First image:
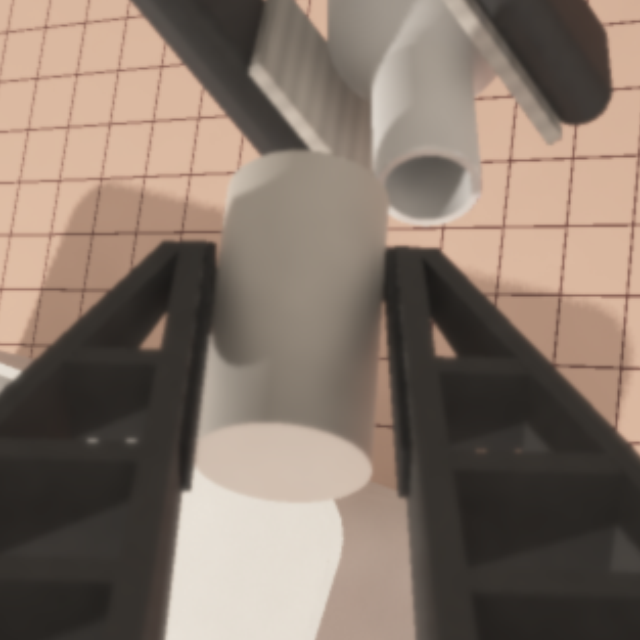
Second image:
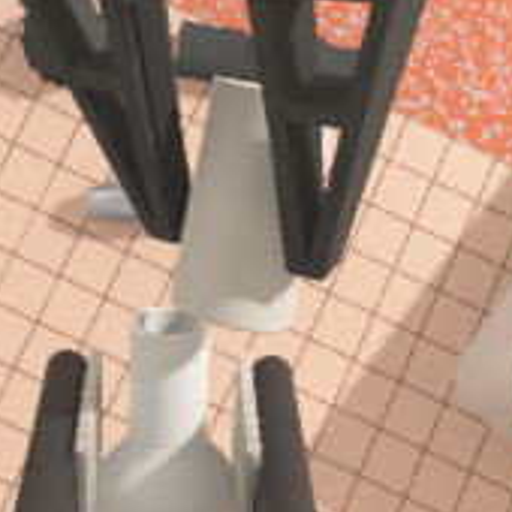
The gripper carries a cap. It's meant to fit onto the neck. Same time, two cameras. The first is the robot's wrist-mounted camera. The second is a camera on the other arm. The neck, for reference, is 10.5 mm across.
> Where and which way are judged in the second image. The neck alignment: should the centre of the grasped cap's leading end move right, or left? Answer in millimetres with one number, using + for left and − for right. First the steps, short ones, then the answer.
Leading end at x=229, y=312, neck at x=169, y=321
Gap along the axis ≈ 5.4 mm
Pushed straight on, it lands at x=228, y=353
Its miss has a component of 59.2 px right
Scale that way ≈ 7.86 px/mm
Offset = 59.2 / 7.86 = 7.5 mm
Answer: 7.5
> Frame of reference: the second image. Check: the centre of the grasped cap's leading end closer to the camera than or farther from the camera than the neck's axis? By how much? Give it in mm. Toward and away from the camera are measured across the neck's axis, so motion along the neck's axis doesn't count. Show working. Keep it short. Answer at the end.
The second image: leading end at x=229, y=312, neck at x=169, y=321
The first image: leading end at x=308, y=196, neck at x=428, y=188
Let g be the gap along the axis, d the offset away from the second image's camera, and s the offset to the right in the second image
s ≈ 7.5 mm
In the second image it looks 1.2 mm out along the axis: 0.92 g + 0.39 d - 0.01 s = 1.2
In the first image it looks -11.1 mm across the axis (right is positive): 0.47 d - 0.88 s = -11.1
Solving: g = 5.4 mm, d = -9.6 mm
Answer: Closer, 9.6 mm
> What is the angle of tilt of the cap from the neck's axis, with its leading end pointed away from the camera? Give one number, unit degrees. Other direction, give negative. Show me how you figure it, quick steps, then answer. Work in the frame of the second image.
If it were straight, the cap would be seen about 68° from end-on
It's seen about 76° from end-on
Its rear end leans 76 - 68 = 8° farther from the camera, so its leading end points closer to the camera
Answer: -8
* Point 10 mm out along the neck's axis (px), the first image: x=432, y=262
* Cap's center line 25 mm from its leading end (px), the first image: x=284, y=438
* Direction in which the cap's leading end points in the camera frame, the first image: [0.09, -0.83, 0.56]
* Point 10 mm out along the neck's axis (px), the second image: x=171, y=249
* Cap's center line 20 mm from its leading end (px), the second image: x=264, y=151
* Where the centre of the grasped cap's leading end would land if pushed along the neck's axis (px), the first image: x=309, y=157
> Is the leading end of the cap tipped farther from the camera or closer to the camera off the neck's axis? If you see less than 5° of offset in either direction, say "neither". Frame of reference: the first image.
Closer
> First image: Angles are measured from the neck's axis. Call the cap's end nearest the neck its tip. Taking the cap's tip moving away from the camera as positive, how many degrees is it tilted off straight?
-11°
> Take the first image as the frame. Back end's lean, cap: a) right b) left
b
